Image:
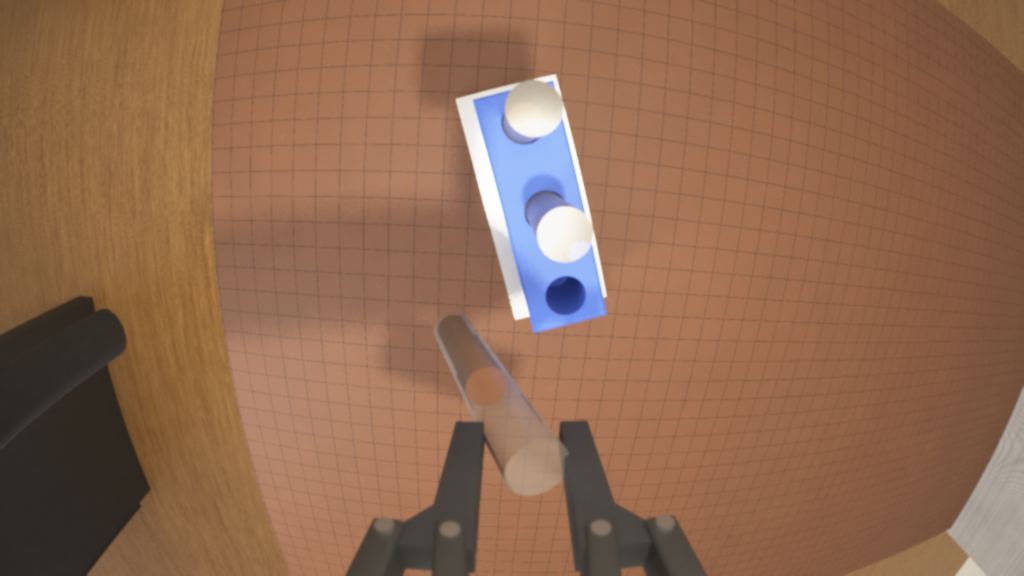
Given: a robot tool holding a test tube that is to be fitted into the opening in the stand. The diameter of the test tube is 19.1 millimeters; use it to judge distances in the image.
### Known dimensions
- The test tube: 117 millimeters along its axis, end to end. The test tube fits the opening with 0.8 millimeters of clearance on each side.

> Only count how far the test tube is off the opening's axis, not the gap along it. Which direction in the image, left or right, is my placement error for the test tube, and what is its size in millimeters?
Left, 57.6 mm
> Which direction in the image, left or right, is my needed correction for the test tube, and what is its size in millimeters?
Right, 57.6 mm
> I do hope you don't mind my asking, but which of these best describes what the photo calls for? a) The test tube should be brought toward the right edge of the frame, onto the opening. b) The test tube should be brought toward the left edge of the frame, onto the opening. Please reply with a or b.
a
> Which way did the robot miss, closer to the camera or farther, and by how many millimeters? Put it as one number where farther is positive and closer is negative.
+12.3 mm
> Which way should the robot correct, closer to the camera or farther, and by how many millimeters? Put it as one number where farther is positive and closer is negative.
-12.3 mm
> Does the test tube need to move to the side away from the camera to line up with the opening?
No
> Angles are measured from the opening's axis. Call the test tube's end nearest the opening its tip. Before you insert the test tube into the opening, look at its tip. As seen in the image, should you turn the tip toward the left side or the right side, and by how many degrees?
The right side, 17 degrees
